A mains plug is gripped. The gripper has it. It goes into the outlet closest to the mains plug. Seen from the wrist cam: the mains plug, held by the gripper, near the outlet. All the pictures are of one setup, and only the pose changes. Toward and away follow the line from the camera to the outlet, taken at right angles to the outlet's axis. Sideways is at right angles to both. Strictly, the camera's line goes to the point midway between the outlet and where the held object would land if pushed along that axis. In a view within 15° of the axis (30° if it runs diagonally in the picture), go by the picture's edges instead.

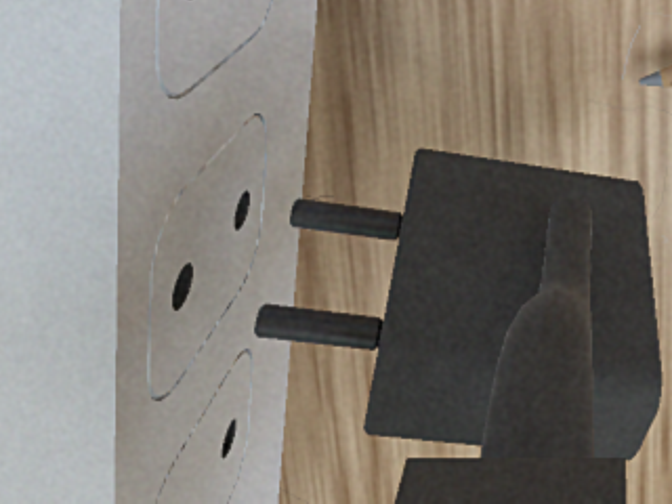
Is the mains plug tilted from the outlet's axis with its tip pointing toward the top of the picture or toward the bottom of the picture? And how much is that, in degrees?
1° down
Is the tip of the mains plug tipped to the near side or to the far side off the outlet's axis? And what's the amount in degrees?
8° to the near side
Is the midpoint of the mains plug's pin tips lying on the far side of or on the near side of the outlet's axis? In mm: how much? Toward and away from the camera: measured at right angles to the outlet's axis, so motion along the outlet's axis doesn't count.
5.1 mm to the far side

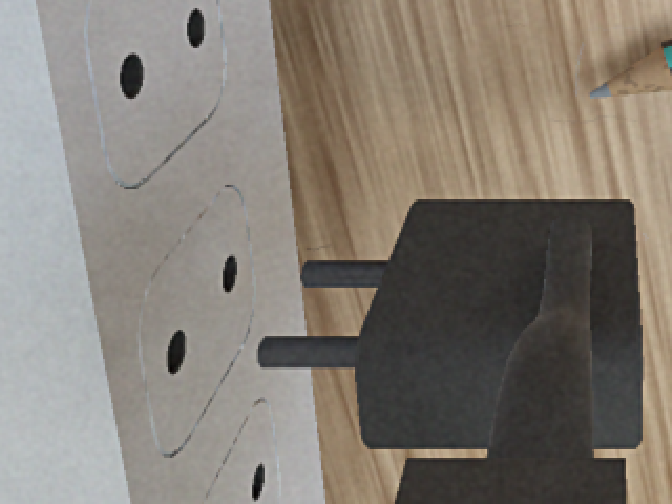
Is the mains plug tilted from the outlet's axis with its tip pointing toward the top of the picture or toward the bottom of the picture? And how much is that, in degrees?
0°
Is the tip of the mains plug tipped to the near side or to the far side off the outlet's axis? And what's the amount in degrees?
0°
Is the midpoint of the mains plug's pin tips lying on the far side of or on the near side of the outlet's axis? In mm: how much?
0.0 mm

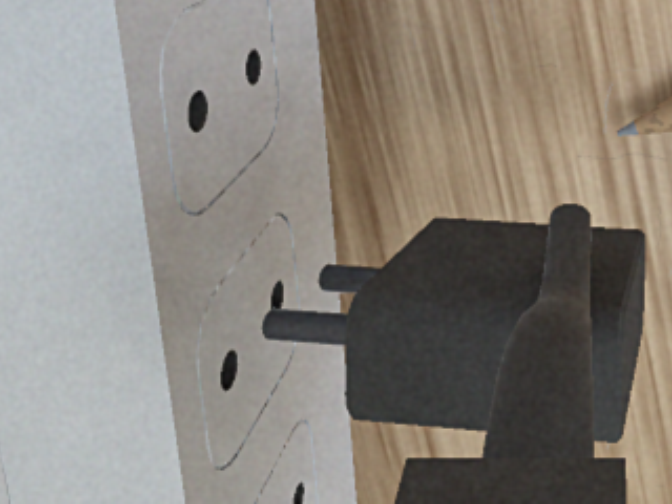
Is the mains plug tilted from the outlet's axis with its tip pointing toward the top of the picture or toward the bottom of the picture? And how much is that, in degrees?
3° up
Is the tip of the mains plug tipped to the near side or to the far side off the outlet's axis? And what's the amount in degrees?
4° to the far side
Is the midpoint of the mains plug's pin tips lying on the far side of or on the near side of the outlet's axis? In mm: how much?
5.3 mm to the near side

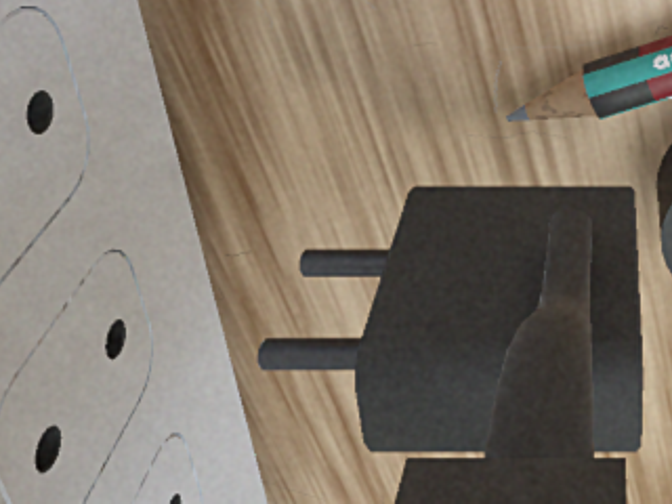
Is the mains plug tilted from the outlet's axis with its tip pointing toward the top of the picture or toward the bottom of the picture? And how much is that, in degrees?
0°
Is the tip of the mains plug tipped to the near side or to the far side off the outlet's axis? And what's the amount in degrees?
0°
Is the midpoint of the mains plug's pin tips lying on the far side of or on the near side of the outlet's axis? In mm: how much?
1.3 mm to the far side

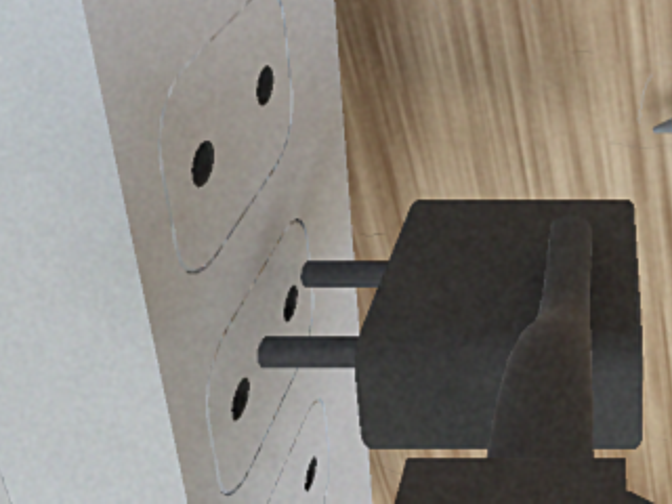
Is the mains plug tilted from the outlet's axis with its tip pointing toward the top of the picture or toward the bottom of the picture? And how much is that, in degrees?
5° down
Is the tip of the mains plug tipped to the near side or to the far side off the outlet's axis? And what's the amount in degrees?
0°
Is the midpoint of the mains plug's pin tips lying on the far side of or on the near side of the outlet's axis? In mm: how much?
5.8 mm to the near side

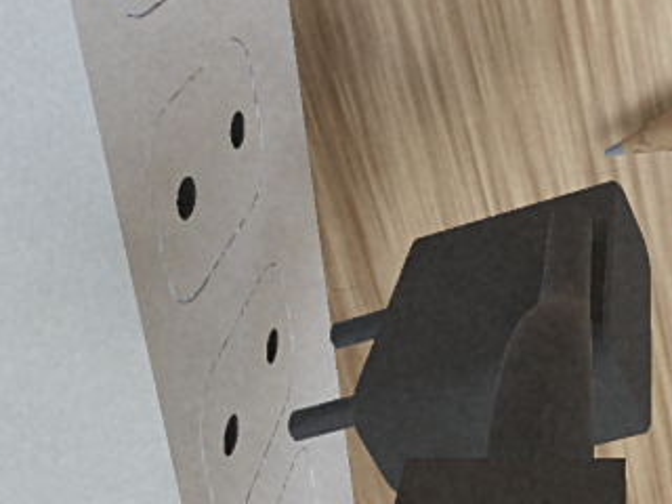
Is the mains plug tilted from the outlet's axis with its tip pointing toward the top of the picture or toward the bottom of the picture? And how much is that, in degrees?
12° down
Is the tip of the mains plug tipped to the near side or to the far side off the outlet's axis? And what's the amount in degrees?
16° to the far side
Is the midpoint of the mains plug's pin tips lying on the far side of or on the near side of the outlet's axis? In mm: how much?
3.3 mm to the near side

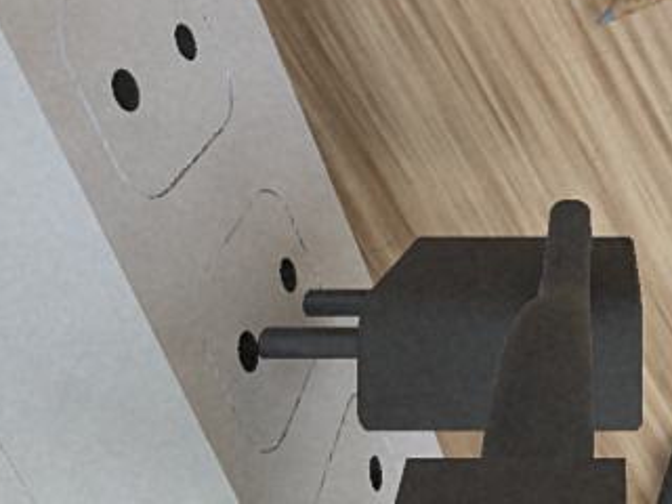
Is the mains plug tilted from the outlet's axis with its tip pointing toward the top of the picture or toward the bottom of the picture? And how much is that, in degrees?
14° up
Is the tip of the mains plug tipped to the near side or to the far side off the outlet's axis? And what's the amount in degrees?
6° to the near side
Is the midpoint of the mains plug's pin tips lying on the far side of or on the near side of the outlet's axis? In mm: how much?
0.3 mm to the near side

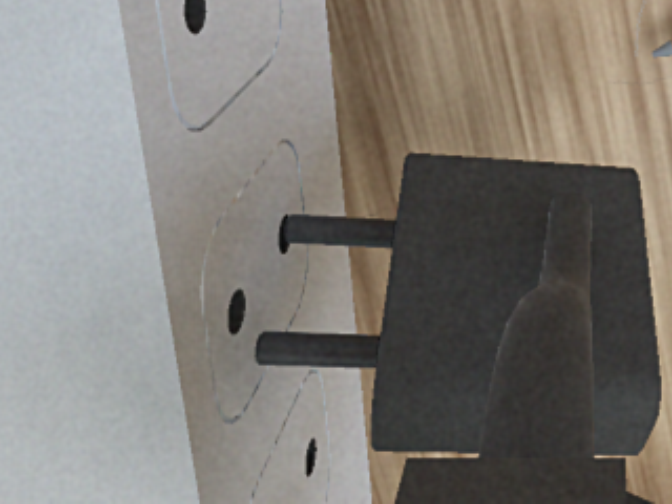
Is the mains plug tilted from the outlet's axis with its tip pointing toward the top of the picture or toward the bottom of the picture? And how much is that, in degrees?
3° up
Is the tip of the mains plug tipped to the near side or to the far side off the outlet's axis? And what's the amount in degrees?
10° to the near side
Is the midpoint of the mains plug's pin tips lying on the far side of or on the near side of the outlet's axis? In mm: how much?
1.4 mm to the far side
